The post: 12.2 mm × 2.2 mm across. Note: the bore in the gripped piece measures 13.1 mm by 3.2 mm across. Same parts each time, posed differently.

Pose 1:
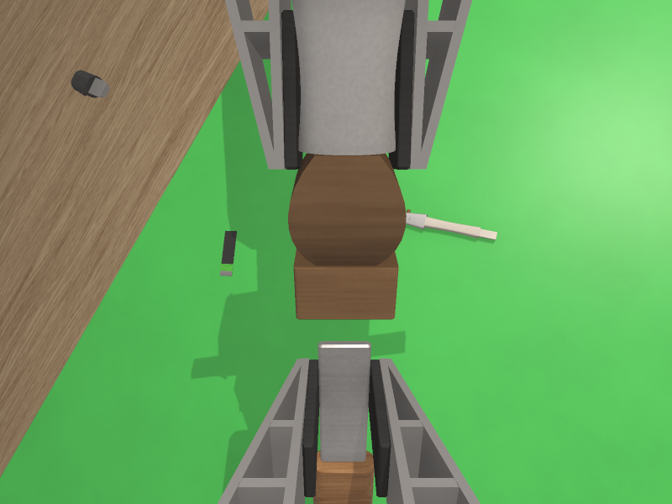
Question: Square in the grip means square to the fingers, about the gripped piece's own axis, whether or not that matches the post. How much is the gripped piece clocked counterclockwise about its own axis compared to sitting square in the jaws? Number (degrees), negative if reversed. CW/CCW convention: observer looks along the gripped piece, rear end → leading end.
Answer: 0
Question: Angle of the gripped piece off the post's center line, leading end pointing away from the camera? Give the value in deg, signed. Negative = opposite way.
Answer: 0
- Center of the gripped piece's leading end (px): [345, 305]
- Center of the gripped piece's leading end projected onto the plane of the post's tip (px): [344, 342]
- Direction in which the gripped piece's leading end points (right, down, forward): [0.00, 0.88, 0.48]

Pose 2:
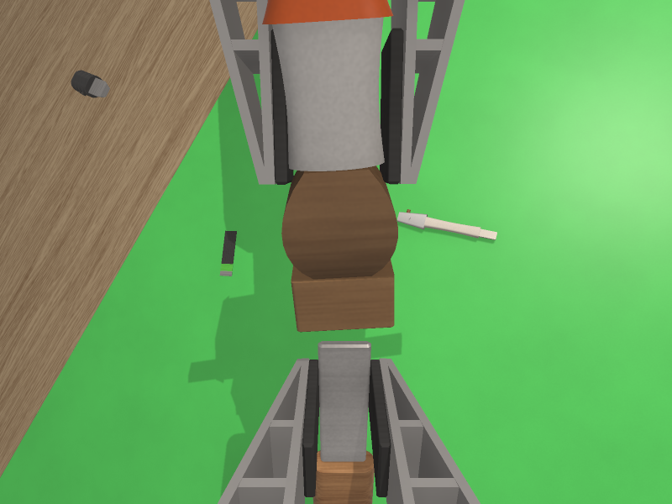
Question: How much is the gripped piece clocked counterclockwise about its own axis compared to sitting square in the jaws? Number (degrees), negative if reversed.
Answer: 0
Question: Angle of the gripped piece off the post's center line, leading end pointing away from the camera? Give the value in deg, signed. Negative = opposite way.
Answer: 0
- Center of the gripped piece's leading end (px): [344, 315]
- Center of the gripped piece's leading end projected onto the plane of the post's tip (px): [344, 342]
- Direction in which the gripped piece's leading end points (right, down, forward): [0.06, 0.87, 0.48]

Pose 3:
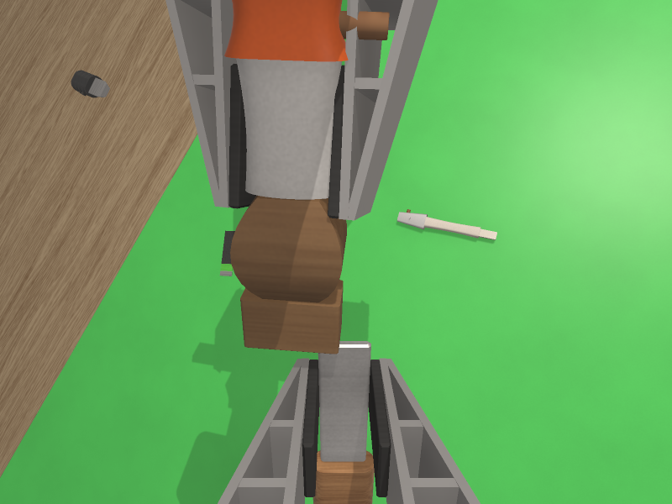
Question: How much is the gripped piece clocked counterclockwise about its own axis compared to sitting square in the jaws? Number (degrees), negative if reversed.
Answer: +11
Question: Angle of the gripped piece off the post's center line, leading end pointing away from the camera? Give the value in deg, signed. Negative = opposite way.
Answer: -1
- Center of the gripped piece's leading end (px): [294, 336]
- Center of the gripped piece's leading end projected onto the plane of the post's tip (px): [295, 343]
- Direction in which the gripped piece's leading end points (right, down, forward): [-0.03, 0.88, 0.47]
